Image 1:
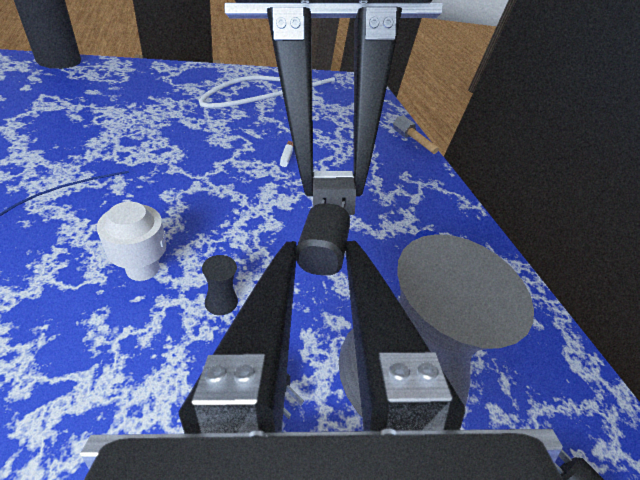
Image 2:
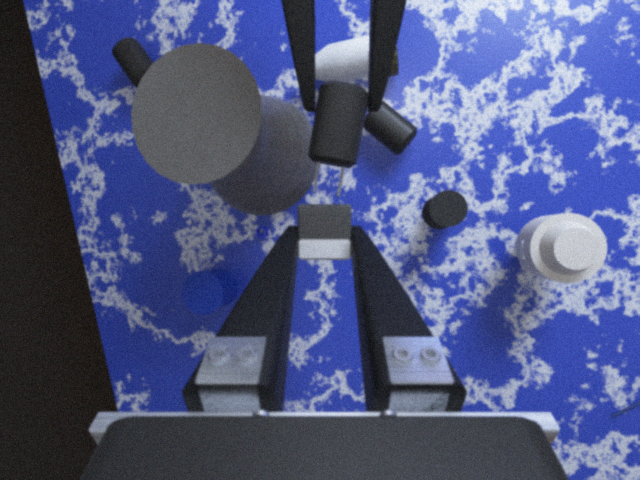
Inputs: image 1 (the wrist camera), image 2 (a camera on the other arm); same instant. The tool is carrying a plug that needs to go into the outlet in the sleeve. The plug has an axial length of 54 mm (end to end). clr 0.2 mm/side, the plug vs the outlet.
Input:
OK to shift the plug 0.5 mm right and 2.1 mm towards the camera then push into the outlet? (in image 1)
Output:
Not yet. That move goes the wrong way. Tilt the plug's rear end 10 degrees right and 2 degrees towards the camera, pivoting on its tip. Move the plug 0.5 mm right and 2.1 mm away from the camera. Then guide it straight in.

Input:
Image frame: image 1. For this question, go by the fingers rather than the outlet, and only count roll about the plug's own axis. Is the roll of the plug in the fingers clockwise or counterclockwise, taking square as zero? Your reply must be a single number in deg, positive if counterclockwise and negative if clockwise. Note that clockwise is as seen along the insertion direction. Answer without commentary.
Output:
0
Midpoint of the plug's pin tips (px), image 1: [333, 204]
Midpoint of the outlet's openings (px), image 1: [334, 202]
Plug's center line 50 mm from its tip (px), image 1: [319, 256]
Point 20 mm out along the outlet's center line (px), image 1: [335, 219]
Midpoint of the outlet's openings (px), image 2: [324, 205]
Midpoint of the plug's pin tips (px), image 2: [325, 194]
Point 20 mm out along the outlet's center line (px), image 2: [324, 166]
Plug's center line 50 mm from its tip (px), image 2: [343, 96]
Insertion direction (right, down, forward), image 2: [0.00, 0.98, 0.18]
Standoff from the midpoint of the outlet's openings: 5.8 mm
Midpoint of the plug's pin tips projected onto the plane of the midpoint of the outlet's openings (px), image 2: [325, 205]
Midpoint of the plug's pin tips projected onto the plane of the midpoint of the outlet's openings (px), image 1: [333, 199]
